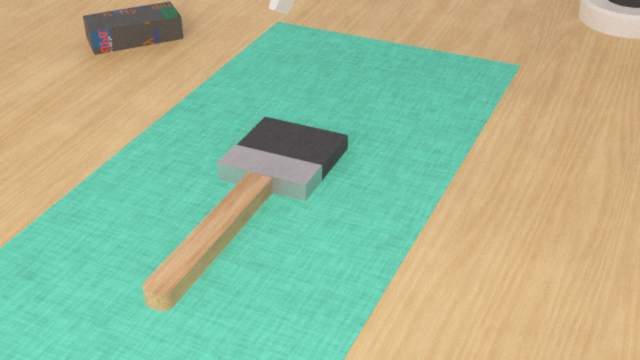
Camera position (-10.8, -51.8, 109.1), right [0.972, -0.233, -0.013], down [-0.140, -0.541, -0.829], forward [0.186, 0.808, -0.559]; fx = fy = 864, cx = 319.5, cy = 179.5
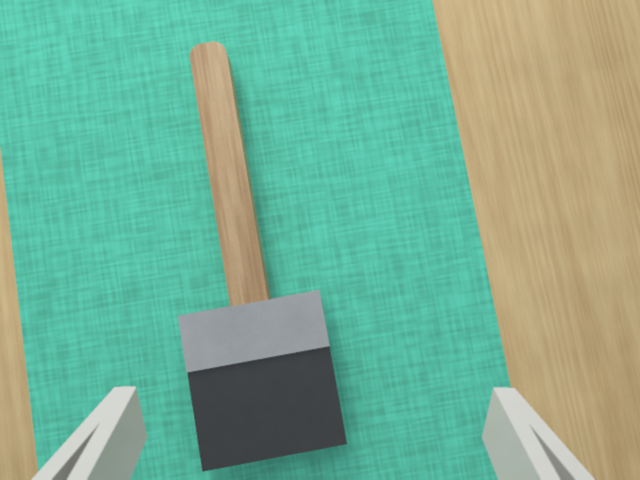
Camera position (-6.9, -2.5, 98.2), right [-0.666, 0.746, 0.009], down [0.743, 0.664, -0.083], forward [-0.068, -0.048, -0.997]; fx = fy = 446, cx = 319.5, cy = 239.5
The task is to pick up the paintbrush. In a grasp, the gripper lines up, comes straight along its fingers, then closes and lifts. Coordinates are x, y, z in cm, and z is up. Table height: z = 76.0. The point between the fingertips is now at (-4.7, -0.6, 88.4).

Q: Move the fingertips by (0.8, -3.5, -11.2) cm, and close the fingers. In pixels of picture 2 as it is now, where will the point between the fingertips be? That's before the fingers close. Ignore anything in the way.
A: (249, 301)

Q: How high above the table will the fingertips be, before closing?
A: 1.3 cm

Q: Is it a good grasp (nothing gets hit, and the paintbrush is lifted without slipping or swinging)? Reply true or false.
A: true

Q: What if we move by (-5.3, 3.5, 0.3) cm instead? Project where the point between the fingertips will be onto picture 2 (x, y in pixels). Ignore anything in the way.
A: (605, 339)

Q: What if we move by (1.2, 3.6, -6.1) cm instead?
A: (371, 456)

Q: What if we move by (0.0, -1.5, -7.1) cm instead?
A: (286, 328)

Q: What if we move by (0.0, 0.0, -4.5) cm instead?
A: (315, 369)
